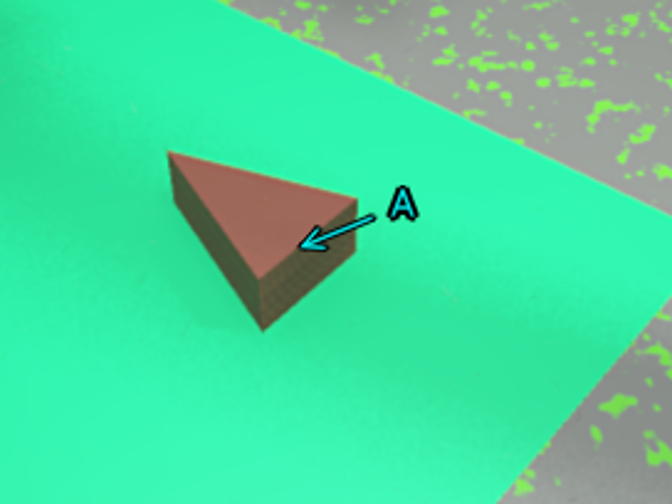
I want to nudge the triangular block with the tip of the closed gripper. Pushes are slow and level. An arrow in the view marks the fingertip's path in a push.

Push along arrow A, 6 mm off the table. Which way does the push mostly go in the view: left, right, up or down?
left

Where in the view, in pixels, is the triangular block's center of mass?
(260, 233)

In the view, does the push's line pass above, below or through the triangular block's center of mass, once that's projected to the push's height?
Below it

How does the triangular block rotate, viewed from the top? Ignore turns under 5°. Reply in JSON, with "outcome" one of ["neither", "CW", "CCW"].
{"outcome": "CW"}
